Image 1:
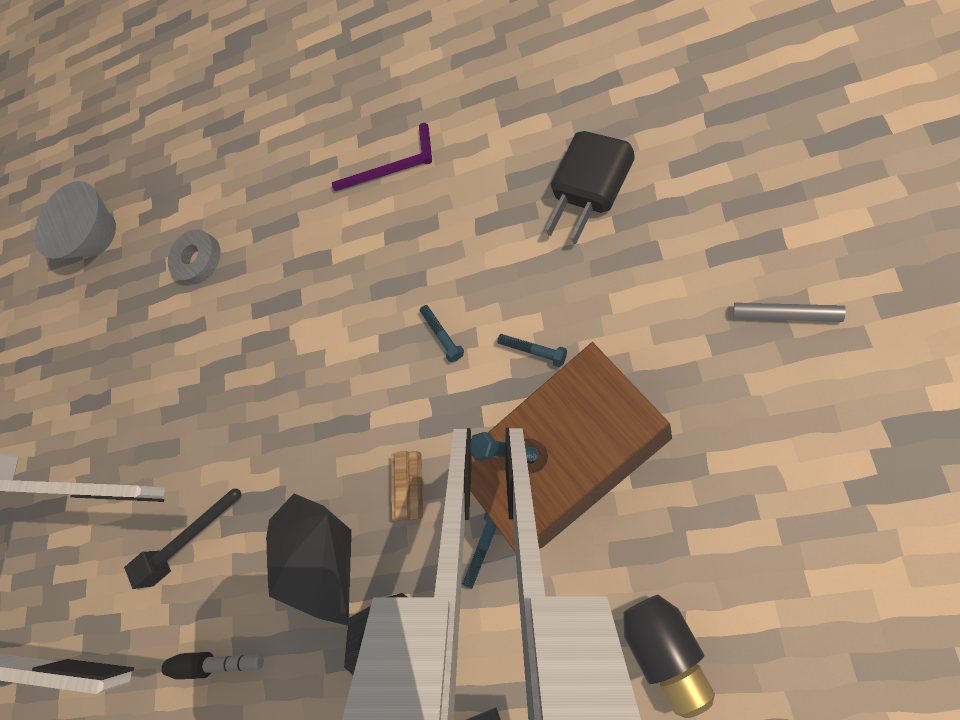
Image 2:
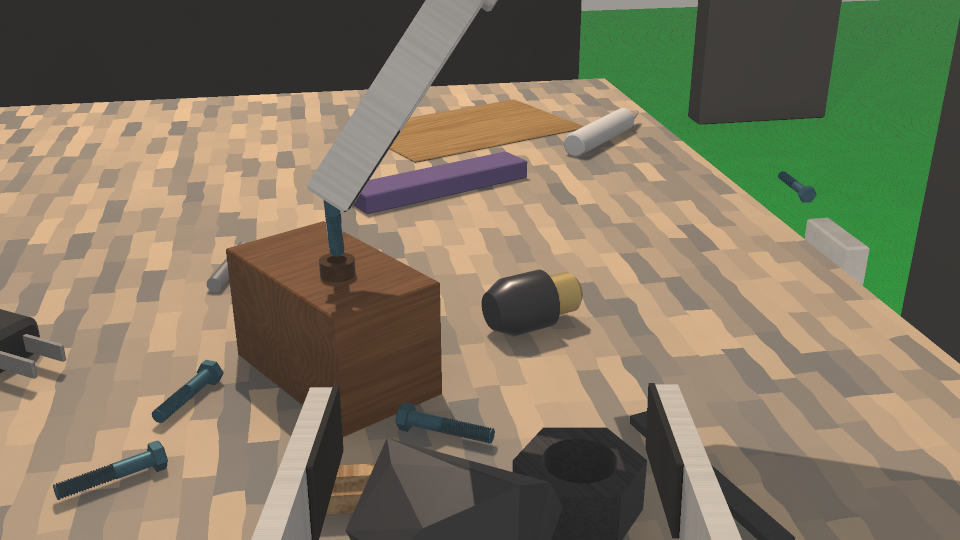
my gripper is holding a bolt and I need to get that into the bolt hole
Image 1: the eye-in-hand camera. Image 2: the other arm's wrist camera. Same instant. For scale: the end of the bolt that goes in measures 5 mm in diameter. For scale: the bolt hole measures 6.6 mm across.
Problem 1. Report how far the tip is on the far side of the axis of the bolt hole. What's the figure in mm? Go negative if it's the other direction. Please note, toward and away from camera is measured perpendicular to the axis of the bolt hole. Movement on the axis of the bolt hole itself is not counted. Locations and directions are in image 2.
2
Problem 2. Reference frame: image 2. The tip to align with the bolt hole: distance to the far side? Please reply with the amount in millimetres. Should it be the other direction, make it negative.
-2
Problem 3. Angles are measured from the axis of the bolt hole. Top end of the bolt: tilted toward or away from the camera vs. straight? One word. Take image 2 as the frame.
toward
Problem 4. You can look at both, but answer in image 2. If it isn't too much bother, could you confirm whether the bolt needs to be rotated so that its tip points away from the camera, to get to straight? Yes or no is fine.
No
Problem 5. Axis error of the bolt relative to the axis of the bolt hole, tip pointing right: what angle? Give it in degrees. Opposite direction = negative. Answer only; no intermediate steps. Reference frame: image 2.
2
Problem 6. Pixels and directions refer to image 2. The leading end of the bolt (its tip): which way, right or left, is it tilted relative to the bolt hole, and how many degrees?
Right, 2°
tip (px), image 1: (532, 454)
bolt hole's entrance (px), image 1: (528, 454)
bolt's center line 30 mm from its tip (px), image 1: (481, 446)
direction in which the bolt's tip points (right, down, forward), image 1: [0.59, 0.21, 0.78]
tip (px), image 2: (337, 251)
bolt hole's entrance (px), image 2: (336, 259)
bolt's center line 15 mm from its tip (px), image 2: (333, 216)
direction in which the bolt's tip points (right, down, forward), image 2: [-0.01, 0.74, 0.68]
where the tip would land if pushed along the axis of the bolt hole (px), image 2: (337, 257)
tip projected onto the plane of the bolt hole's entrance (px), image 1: (533, 454)
